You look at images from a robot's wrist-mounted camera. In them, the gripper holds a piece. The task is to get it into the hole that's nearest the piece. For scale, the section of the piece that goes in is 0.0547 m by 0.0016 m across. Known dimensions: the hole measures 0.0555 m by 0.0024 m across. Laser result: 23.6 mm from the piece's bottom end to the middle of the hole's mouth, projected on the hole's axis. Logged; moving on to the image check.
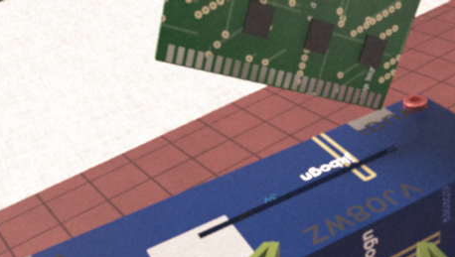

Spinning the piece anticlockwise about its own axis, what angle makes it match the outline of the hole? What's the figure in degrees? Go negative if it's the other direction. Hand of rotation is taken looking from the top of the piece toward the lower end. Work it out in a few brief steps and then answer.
Across its lower end, its midline runs from [158, 60] to [377, 109]
Matched to the hole, that would run from [163, 68] to [367, 102]
So it's rolled about 10° clockwise
So: 10
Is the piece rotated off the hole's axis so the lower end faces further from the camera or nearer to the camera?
Nearer
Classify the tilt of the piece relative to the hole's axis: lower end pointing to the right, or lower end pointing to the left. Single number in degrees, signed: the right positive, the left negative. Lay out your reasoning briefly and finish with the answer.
Lower end at [278, 87]
10 mm back along its center line: [290, 44]
If it were straight, that would be at [269, 44]
The difference has a component of 20.6 px to the right
At about 4.58 px/mm, that's 20.6 / 4.58 = 4.5 mm
Its top leans asin(4.5 / 10) = 27° that way, so its lower end points to the left
So: -27
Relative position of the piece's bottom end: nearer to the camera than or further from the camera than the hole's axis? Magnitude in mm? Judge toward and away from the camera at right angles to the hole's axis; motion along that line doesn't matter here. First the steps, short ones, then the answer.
Lower end at [278, 87], hole at [304, 188]
Gap along the axis ≈ 23.6 mm
Pushed straight in, it lands at [296, 172]
Its miss has a component of 18.0 px further from the camera
Scale that way ≈ 2.27 px/mm
Offset = 18.0 / 2.27 = 7.9 mm
So: Further, 7.9 mm
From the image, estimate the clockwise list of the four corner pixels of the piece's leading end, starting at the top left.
[157, 59], [375, 107], [378, 110], [158, 61]
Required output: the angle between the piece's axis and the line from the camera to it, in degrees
76°
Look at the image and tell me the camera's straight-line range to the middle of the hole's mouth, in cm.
14.0 cm
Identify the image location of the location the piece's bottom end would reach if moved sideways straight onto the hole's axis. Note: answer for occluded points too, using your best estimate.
[286, 102]
